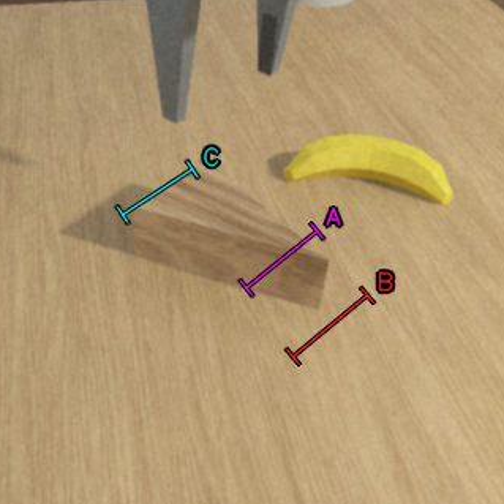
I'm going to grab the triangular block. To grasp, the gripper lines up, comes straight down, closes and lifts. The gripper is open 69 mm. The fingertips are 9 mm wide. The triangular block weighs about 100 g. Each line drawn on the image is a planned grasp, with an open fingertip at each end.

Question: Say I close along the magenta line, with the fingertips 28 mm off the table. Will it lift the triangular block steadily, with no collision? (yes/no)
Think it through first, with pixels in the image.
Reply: Open fingertips: (246, 287) and (317, 231)
Way in: clear.
The fingers overlap it by 12 mm from their tips.
Width at the pads: 18 mm
Once gripped, the pads press on it about 15° from head-on.
Weight: about 100 g
Center of mass: (216, 229), 51 mm horizontally from the middle of where it's gripped
The pads can hold that.
Answer: yes
